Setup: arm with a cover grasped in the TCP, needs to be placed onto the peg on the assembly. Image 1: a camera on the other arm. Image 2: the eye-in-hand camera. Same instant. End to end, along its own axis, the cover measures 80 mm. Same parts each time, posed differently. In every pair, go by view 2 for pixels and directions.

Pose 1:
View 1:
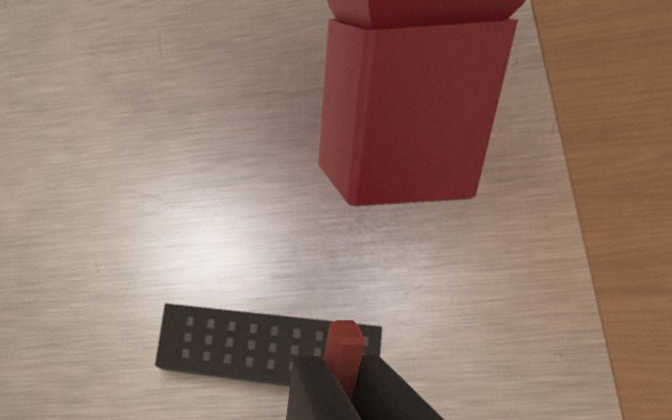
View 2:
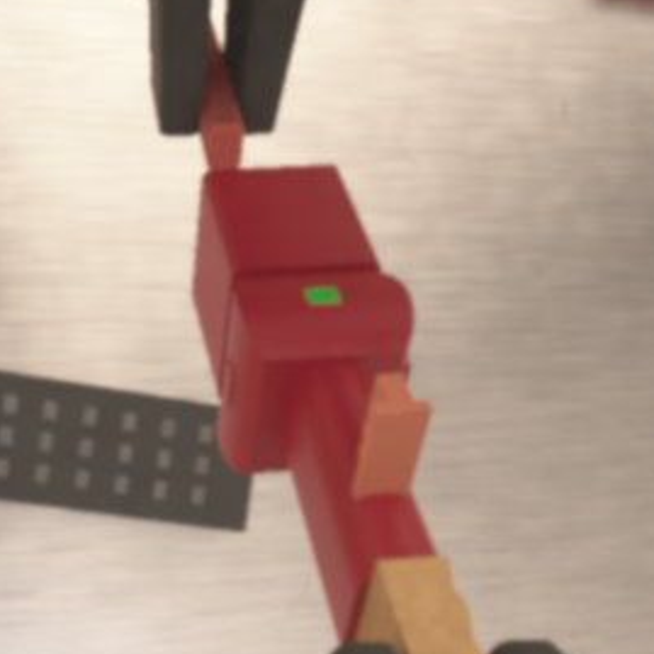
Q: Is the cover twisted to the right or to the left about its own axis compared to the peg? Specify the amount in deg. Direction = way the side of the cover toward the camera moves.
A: 0°
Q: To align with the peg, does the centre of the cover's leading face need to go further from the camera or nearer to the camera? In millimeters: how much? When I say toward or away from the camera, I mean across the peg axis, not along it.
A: 3.8 mm further
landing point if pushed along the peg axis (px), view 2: (230,119)

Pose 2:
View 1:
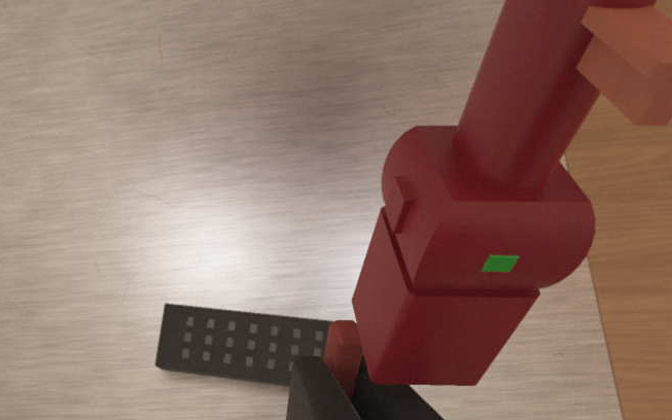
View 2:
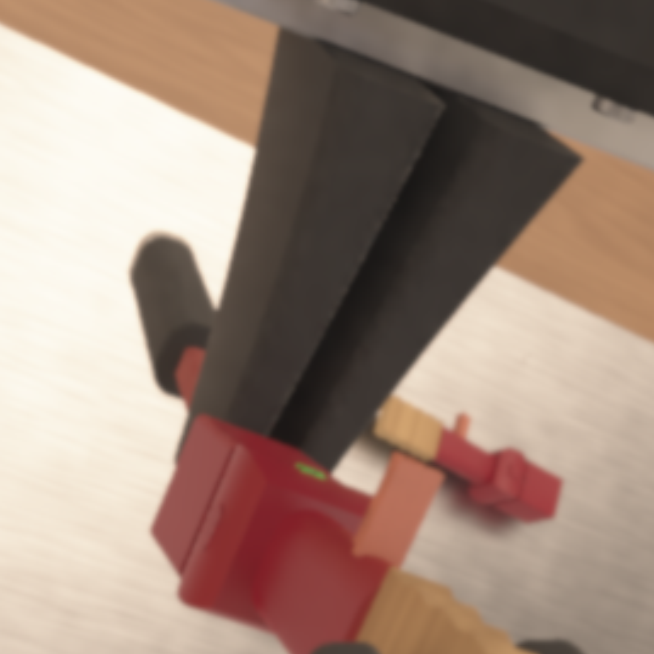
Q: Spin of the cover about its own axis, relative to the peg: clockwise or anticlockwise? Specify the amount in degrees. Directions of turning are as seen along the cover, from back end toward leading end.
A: 3° clockwise
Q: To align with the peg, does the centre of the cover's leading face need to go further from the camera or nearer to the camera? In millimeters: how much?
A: 9.8 mm further
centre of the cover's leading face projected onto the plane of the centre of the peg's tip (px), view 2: (221,482)

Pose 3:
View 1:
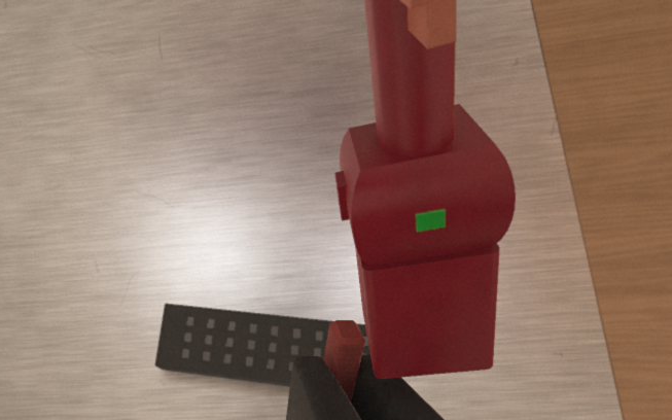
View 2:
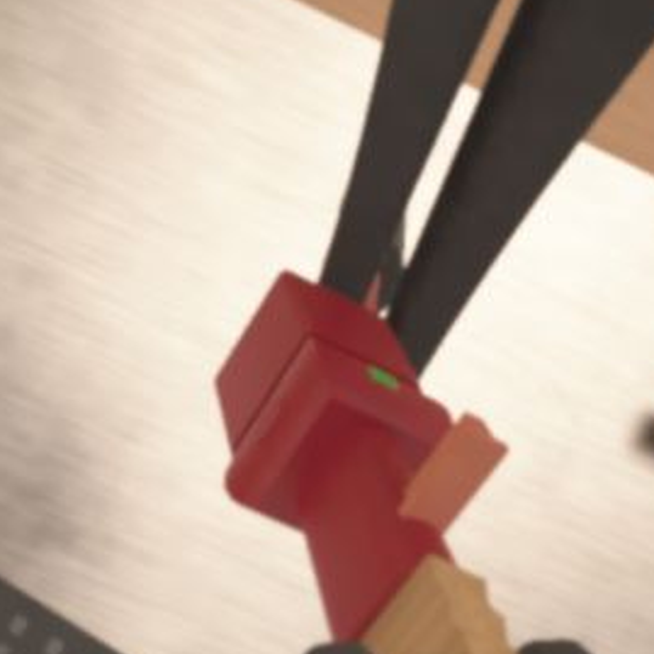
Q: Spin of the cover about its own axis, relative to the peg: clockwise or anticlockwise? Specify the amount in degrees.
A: 10° clockwise
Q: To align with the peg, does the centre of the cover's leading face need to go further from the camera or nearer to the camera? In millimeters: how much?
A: 9.2 mm further
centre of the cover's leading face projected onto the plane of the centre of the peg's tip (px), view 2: (301,340)
